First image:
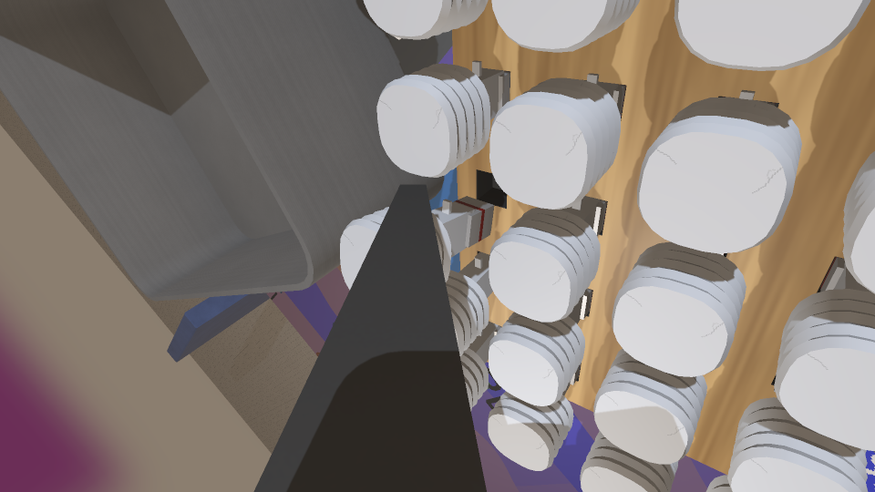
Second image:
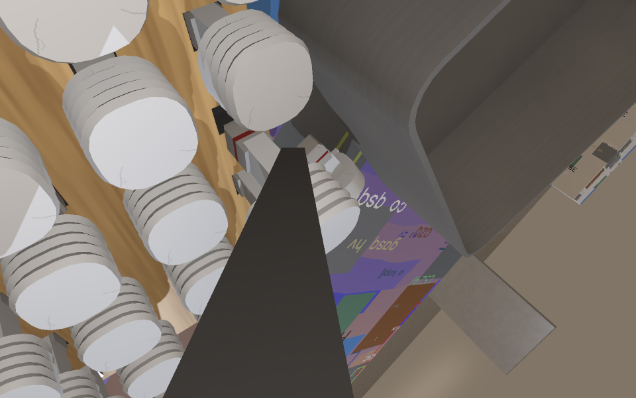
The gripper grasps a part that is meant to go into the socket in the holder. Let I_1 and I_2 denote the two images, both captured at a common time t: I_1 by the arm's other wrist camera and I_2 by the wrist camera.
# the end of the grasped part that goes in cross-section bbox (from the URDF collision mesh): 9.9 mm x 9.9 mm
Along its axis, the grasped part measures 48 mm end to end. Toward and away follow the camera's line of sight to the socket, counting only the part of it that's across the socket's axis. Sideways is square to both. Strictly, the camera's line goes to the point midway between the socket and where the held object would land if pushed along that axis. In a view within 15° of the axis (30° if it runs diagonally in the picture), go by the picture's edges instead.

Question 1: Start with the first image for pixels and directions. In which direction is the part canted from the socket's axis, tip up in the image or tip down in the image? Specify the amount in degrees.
Down, 9°
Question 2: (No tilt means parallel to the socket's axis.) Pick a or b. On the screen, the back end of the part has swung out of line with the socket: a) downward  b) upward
b
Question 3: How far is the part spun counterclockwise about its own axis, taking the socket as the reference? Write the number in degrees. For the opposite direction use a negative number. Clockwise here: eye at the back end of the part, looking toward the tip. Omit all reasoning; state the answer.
-1
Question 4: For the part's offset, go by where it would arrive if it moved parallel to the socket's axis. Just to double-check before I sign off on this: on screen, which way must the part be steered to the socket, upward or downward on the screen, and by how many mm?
Upward, 4 mm
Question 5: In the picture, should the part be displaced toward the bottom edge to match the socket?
No
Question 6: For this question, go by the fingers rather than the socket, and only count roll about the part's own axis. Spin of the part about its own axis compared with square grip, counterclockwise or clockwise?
Counterclockwise
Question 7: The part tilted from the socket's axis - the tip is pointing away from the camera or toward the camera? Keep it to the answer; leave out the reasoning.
Away
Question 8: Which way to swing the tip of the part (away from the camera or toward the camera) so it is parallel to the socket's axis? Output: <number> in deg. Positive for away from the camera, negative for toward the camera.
-5
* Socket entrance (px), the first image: [491, 189]
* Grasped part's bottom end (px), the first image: [482, 213]
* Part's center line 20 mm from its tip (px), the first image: [442, 233]
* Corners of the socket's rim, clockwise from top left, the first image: [476, 170], [506, 177], [506, 208], [476, 200]
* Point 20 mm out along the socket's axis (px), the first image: [457, 216]
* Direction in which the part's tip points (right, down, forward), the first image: [0.61, -0.32, 0.72]
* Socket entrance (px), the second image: [230, 115]
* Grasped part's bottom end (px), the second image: [236, 128]
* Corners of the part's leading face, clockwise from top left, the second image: [223, 125], [245, 114], [247, 131], [226, 142]
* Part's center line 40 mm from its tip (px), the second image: [312, 216]
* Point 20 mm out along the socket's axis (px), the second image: [259, 147]
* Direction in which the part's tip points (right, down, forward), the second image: [-0.61, -0.68, 0.40]
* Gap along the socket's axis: 11 mm
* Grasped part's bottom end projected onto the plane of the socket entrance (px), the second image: [221, 111]
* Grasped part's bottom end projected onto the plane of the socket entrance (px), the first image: [498, 199]
